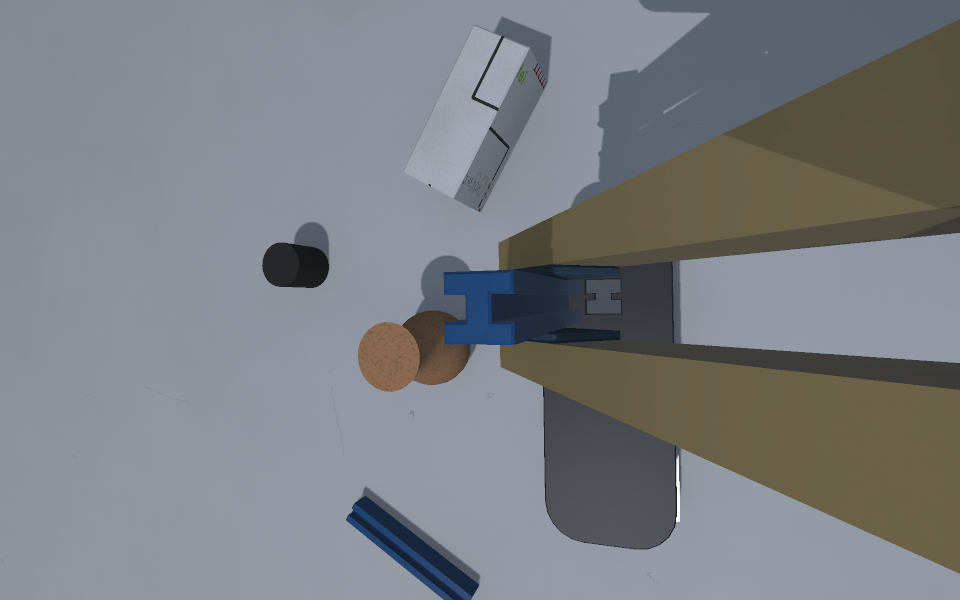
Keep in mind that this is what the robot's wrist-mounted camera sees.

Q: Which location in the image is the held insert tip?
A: (561, 302)
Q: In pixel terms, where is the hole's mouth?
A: (603, 296)
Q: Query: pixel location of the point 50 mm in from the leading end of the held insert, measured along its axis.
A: (496, 306)
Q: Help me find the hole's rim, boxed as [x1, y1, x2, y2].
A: [585, 278, 620, 313]
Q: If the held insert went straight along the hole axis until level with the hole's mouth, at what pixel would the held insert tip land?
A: (582, 302)
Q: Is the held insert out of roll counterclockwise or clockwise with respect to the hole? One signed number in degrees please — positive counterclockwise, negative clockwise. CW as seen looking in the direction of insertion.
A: 0
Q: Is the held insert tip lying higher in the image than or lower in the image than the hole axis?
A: lower
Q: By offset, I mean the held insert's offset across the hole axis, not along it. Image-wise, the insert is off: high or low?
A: Low
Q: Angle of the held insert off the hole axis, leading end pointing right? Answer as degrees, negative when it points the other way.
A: 0
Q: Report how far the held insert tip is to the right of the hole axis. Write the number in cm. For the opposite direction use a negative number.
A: -0.57
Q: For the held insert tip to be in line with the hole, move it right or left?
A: right
